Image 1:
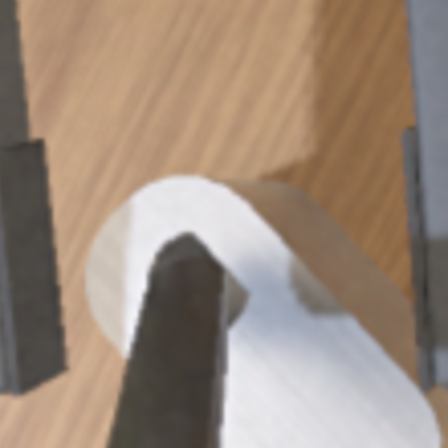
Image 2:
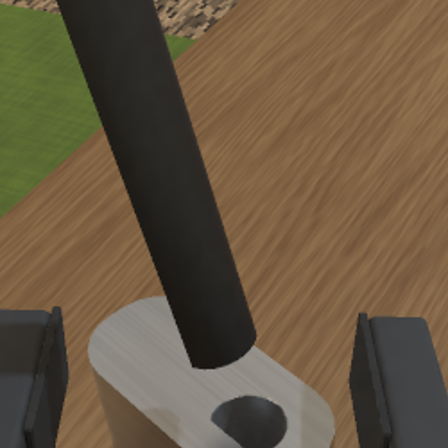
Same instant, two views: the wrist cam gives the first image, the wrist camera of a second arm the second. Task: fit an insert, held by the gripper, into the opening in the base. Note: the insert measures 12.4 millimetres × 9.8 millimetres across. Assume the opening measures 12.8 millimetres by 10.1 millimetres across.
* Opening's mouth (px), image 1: [198, 283]
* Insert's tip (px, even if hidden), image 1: [195, 309]
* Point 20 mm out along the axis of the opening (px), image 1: [155, 290]
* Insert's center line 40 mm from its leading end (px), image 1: [181, 410]
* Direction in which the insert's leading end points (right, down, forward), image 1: [0.07, -0.34, 0.94]
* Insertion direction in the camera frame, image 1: [0.28, -0.14, 0.95]
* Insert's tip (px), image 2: [218, 347]
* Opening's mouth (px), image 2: [248, 424]
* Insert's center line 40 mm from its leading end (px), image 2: [132, 96]
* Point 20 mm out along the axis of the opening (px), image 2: [240, 339]
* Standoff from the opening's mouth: 16 mm
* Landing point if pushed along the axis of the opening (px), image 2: [226, 413]
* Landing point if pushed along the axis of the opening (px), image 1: [228, 303]

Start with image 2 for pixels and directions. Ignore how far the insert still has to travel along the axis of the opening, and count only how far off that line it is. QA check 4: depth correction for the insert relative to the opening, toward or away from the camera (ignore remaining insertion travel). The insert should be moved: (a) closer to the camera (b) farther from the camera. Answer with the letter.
a

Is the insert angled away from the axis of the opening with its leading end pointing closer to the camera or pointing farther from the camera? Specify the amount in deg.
Closer, 12.7°

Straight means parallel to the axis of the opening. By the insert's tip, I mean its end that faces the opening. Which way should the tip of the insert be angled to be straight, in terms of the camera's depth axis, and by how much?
Away from the camera, 12.7°

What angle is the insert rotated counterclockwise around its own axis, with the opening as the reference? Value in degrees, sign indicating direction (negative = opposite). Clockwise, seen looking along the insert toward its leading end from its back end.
-43.3

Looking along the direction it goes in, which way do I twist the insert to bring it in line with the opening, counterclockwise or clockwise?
Twist it 43.3° counterclockwise.

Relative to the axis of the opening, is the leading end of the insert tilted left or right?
Right

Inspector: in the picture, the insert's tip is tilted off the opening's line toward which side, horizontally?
Right
